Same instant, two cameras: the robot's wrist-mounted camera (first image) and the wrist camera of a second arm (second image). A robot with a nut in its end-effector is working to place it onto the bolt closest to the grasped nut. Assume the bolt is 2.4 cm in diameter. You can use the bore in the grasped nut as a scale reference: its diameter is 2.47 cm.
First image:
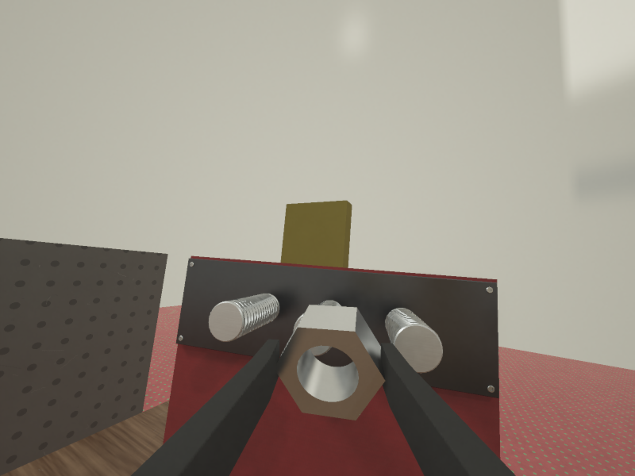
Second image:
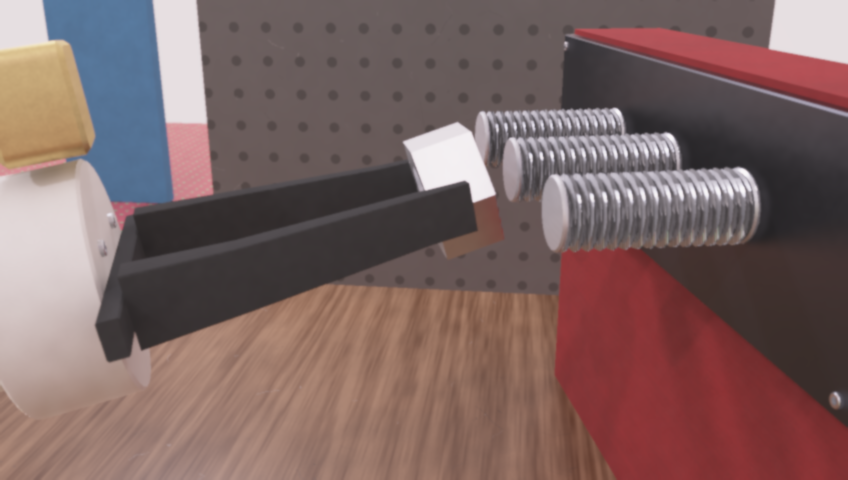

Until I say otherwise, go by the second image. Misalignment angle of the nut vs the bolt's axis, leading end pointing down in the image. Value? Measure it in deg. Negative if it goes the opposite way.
-18
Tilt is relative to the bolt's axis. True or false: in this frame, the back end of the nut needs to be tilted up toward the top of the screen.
True
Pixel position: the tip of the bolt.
(509, 170)
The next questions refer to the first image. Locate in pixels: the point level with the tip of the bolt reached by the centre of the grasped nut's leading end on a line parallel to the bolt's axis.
(337, 336)
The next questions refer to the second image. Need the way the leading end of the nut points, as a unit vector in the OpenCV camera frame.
[0.94, -0.34, 0.04]
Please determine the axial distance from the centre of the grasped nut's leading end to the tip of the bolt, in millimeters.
13.2 mm
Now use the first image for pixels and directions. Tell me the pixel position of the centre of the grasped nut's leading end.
(333, 343)
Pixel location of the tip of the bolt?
(313, 333)
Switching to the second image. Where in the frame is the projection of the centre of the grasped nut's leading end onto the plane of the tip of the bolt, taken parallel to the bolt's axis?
(518, 178)
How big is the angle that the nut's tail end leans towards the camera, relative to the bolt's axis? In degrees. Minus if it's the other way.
-3
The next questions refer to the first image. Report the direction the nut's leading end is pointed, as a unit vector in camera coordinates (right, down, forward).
[0.19, -0.17, 0.97]
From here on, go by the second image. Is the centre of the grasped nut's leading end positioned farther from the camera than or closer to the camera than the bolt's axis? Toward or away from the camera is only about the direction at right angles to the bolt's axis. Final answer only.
Closer
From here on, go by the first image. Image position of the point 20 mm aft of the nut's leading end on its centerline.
(327, 373)
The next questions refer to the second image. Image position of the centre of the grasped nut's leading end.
(481, 179)
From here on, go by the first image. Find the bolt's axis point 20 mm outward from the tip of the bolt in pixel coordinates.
(303, 344)
